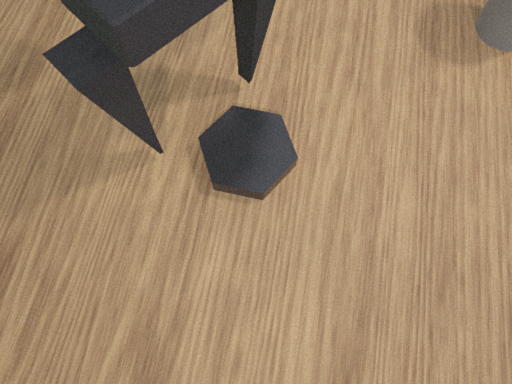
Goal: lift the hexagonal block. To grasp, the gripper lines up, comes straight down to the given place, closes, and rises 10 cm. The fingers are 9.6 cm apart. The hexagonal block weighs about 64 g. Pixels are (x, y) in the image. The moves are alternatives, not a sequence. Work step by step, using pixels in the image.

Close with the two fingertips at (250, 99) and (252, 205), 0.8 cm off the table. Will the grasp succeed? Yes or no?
Way in: clear.
The fingers overlap it by 0.9 cm from their tips.
Width at the pads: 7.5 cm
Once gripped, the pads press on it about 10° from head-on.
Weight: about 64 g
Center of mass: (247, 151), 0.3 cm horizontally from the middle of where it's gripped
The pads can hold that.
Answer: Yes

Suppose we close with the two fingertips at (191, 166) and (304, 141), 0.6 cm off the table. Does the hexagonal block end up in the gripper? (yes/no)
Way in: clear.
The fingers overlap it by 1.1 cm from their tips.
Width at the pads: 7.1 cm
Once gripped, the pads press on it head-on.
Weight: about 64 g
Center of mass: (247, 151), 0.1 cm horizontally from the middle of where it's gripped
The pads can hold that.
Answer: yes

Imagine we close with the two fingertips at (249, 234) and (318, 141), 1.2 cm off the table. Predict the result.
Way in: clear.
The fingers overlap it by 0.4 cm from their tips.
They only catch its edge, so the first finger pushes it aside.
Answer: A finger catches its edge, and pushes it aside.

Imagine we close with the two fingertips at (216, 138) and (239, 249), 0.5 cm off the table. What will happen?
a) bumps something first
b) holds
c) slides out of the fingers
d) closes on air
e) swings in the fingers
Way in: a finger hits the hexagonal block at (206, 132).
Answer: a

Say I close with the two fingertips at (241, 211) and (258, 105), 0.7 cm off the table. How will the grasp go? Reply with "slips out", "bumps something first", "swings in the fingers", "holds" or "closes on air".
Way in: clear.
The fingers overlap it by 0.9 cm from their tips.
Width at the pads: 7.1 cm
Once gripped, the pads press on it head-on.
Weight: about 64 g
Center of mass: (247, 151), 0.3 cm horizontally from the middle of where it's gripped
The pads can hold that.
Answer: holds

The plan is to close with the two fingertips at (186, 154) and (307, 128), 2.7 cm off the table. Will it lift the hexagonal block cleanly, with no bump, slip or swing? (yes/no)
Way in: clear.
Between the pads: nothing. They close 1.1 cm short of it.
Answer: no
